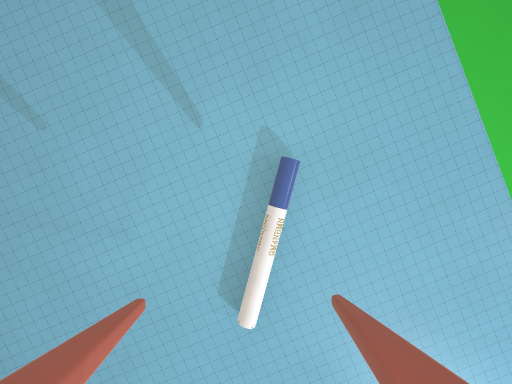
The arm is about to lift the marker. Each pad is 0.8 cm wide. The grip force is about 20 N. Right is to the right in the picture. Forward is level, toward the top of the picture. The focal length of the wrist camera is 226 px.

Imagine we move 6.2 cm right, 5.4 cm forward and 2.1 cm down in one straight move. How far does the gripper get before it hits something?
All the way

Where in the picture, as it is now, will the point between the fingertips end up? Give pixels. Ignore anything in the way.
(333, 205)

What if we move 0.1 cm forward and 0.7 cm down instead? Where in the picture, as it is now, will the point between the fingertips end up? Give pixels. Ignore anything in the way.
(239, 294)

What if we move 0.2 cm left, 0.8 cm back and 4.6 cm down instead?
(240, 281)

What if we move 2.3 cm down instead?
(241, 284)
